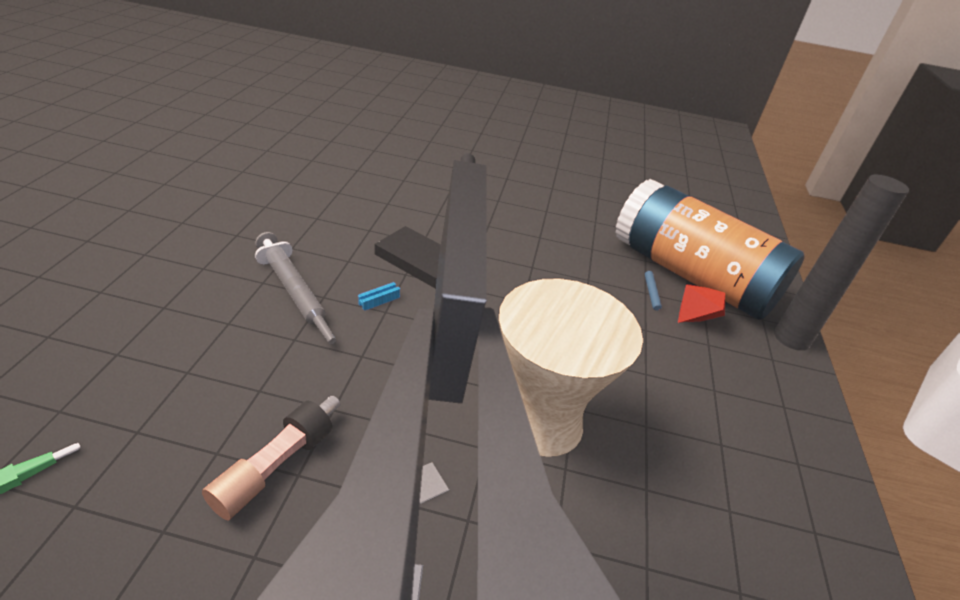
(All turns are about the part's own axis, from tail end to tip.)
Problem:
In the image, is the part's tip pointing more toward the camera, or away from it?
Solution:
Away
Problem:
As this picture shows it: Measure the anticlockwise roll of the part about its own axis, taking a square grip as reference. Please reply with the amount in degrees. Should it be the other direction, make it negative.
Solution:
-10
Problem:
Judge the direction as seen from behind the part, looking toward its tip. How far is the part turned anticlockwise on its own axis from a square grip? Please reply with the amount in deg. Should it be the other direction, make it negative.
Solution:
-10
